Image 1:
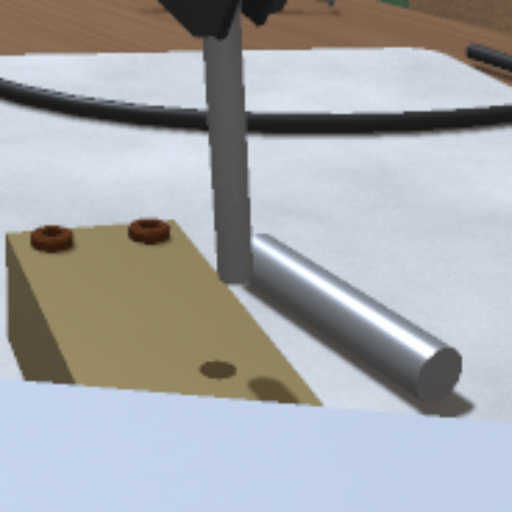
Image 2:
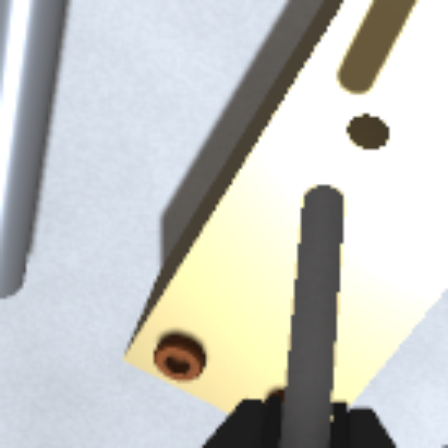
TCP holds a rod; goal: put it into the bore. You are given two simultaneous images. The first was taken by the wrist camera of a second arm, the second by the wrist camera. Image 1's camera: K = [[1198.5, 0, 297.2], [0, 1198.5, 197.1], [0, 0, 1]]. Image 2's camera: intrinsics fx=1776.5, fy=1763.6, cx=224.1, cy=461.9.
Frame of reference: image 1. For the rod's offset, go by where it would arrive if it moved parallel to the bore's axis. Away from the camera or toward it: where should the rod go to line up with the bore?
Toward it
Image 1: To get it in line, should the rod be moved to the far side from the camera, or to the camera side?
To the camera side, 1.5 mm.
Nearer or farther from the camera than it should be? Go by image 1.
farther
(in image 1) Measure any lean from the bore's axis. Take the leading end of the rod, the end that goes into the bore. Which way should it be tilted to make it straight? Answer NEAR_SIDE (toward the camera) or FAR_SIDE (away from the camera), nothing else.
NEAR_SIDE
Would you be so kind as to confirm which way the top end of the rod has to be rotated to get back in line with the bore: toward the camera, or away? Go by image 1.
Away
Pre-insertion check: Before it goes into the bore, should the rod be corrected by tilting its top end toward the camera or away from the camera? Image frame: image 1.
Its top end should be tilted 7° away from the camera.
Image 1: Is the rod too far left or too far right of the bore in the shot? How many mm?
Right, 1.4 mm
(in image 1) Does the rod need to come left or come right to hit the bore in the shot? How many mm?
Left, 1.4 mm
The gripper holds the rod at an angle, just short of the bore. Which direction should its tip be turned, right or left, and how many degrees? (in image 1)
Left, 6 degrees
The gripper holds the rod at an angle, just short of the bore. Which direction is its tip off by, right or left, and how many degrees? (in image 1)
Right, 6 degrees
